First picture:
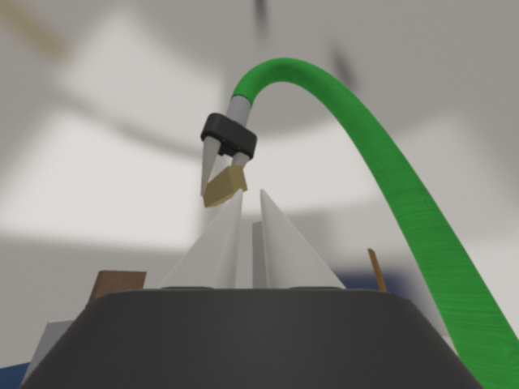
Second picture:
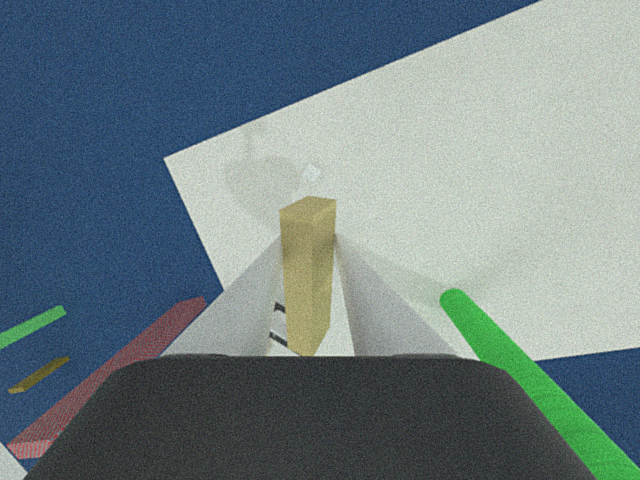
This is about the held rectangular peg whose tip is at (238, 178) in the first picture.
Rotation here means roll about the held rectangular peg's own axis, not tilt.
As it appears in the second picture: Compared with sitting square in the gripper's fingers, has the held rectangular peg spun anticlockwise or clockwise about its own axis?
clockwise
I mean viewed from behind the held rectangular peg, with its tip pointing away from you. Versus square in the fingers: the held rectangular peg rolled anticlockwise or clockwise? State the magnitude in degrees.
clockwise, 28.1°
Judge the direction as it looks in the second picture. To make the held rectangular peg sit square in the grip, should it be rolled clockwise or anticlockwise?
anticlockwise
